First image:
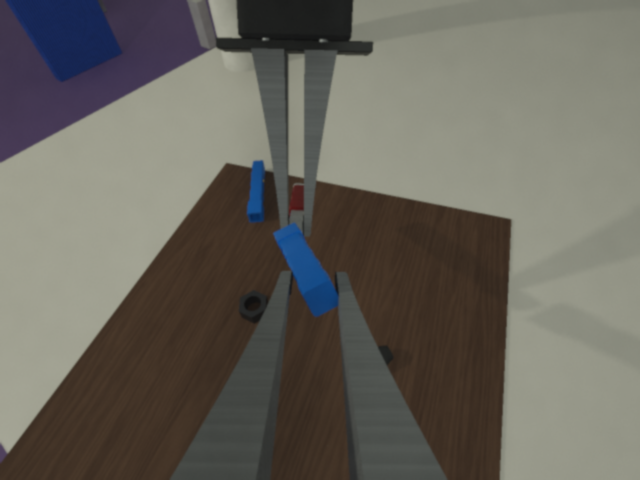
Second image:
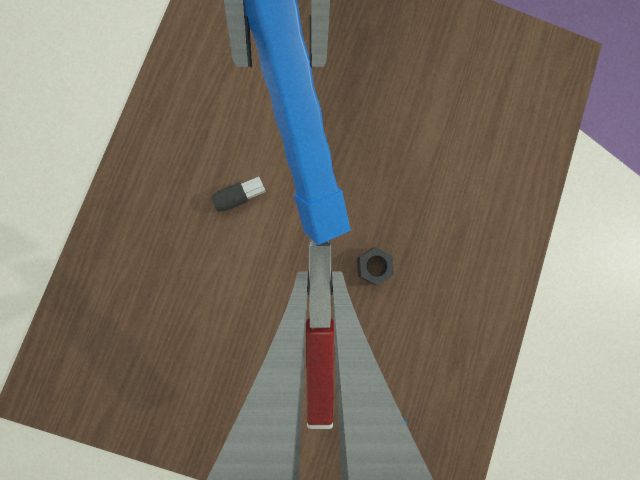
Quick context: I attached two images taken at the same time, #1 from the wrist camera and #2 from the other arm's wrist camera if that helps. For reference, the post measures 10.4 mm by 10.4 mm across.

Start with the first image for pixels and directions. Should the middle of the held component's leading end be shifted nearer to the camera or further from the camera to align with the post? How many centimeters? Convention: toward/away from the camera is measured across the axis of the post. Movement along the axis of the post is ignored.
0.42 cm further
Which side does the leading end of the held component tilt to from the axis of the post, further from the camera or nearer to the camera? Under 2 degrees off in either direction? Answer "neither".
further
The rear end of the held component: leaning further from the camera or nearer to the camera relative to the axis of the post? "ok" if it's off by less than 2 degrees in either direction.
nearer
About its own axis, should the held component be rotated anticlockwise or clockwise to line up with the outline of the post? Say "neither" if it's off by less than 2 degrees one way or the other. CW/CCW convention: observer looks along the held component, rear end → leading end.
clockwise
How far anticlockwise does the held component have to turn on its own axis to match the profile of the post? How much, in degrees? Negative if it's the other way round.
-24
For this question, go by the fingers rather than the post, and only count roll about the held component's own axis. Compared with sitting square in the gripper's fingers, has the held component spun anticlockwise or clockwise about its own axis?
anticlockwise
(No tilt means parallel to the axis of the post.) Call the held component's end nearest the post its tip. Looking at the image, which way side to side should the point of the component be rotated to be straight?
Right
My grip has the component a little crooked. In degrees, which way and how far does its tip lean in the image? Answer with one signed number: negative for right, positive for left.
12°
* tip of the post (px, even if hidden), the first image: [294, 240]
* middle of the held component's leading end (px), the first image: [289, 237]
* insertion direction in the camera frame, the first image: [-0.01, -0.44, 0.90]
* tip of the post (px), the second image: [320, 238]
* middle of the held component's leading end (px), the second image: [326, 231]
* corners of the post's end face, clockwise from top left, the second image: [310, 234], [329, 234], [329, 241], [310, 241]
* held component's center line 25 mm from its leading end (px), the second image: [314, 180]
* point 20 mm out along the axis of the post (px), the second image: [320, 196]
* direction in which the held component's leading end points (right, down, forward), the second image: [0.23, 0.85, 0.48]
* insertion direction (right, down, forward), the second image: [0.00, 0.94, 0.35]
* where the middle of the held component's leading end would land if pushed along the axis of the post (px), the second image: [326, 241]
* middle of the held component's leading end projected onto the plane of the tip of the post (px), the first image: [289, 234]
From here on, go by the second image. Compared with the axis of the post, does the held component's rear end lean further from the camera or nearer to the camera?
nearer
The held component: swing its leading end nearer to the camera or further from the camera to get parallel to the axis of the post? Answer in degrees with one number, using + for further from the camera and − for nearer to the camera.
-9
